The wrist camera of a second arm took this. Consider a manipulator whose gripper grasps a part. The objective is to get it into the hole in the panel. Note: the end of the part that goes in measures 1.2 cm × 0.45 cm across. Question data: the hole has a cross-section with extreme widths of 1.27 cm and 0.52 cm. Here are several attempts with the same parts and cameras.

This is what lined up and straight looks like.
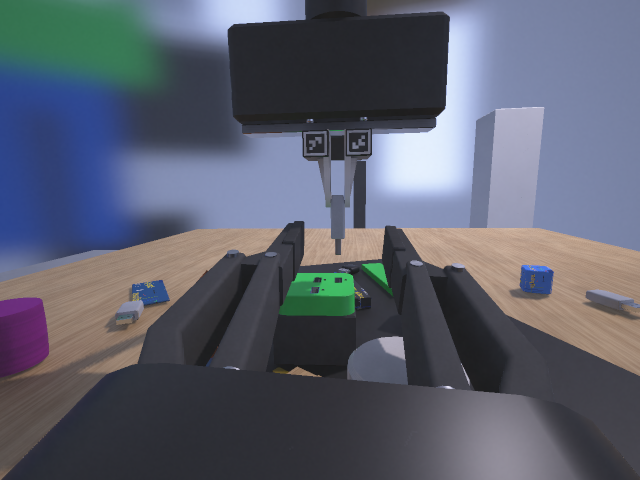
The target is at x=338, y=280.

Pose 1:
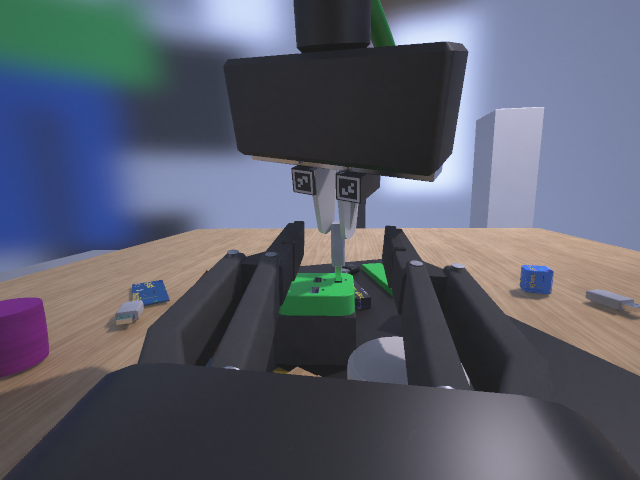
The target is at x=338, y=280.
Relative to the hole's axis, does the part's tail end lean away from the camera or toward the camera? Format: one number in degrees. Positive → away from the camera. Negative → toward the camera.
-0.1
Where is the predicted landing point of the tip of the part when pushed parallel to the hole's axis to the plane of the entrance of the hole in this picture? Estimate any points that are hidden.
x=338, y=279

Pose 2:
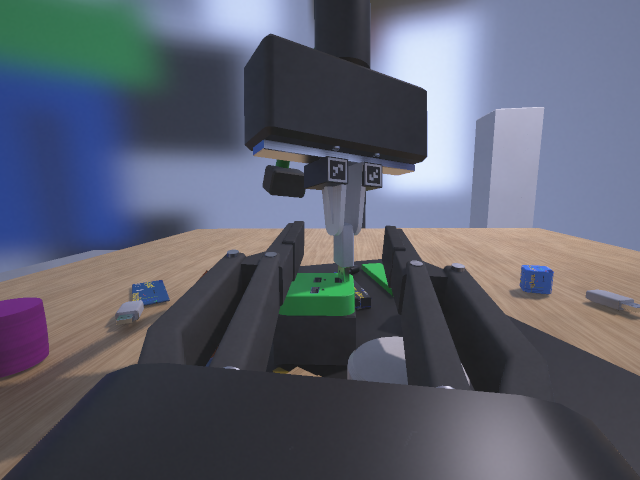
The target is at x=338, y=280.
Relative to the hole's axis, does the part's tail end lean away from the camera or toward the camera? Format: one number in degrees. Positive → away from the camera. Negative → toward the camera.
-3.5
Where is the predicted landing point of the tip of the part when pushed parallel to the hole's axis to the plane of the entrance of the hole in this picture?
x=343, y=279

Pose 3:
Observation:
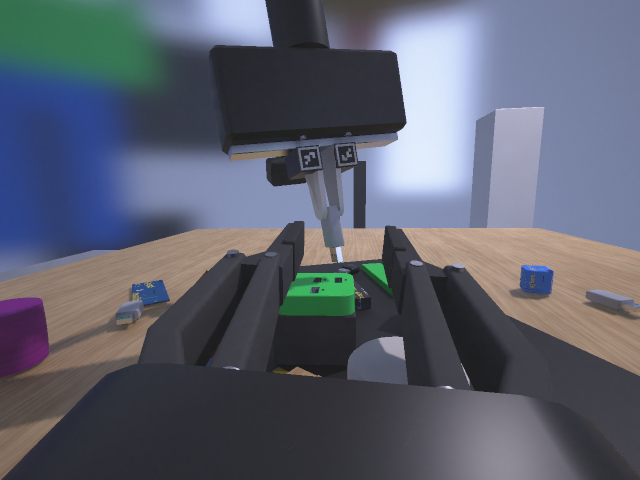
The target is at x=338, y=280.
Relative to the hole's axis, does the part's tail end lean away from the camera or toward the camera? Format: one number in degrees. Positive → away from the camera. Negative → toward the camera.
4.9
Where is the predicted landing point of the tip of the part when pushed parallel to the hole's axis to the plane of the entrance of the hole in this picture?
x=337, y=277

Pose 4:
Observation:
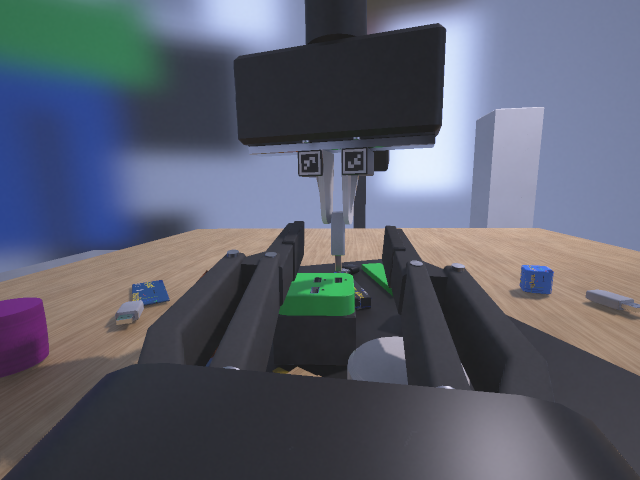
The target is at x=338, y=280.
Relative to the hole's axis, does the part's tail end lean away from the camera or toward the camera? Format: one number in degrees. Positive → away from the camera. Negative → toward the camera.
0.0
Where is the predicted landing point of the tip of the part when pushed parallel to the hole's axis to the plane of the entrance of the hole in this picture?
x=338, y=279

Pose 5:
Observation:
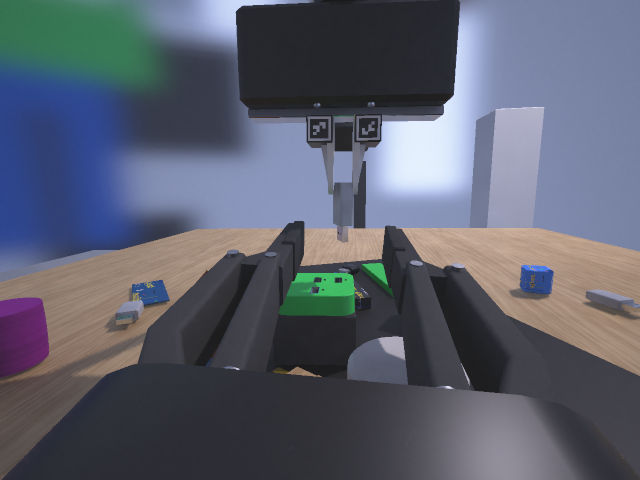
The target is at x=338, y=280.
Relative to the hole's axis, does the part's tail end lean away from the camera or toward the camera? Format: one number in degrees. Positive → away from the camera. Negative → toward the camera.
-0.1
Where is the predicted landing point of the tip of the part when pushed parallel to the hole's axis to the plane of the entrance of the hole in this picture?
x=342, y=279
